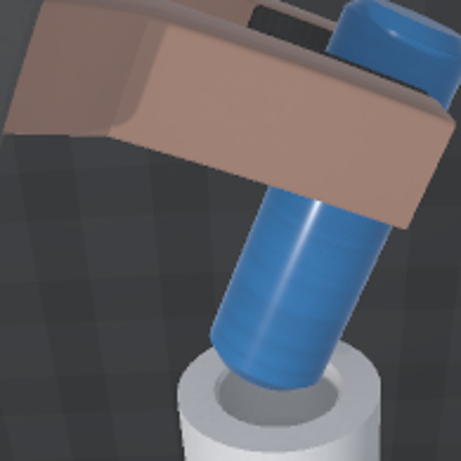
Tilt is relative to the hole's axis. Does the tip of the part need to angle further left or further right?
Further right
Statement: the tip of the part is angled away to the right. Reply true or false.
false
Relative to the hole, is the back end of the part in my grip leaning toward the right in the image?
Yes
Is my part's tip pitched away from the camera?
No.
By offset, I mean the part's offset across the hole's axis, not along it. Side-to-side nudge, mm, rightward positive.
2 mm
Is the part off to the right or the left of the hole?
It's off to the left.
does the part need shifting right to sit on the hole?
yes
